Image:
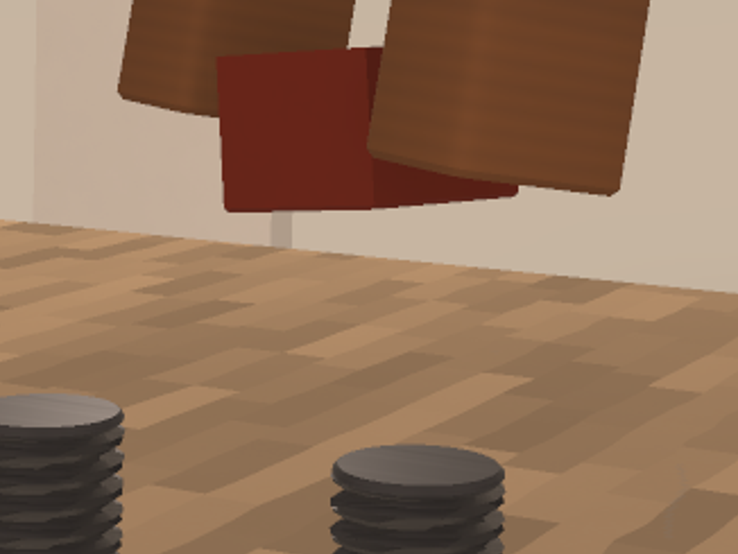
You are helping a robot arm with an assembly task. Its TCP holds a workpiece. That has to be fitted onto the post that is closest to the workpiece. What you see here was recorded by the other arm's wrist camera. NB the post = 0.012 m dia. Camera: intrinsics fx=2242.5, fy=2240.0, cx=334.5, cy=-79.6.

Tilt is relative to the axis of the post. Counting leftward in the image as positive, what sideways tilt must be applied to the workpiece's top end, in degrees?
-4°
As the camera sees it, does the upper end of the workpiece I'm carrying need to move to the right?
Yes
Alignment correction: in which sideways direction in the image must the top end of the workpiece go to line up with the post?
Right
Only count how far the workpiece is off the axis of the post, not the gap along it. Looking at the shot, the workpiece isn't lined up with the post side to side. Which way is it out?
Left
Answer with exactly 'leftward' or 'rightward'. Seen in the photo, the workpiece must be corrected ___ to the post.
rightward
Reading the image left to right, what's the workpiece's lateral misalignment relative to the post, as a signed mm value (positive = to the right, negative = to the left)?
-3.6 mm
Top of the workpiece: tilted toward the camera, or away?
Away
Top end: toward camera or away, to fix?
toward
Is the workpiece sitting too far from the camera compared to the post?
Yes
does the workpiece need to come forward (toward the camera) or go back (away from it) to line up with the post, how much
forward, 1.8 mm
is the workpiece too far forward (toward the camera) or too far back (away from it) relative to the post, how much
too far back, 1.8 mm
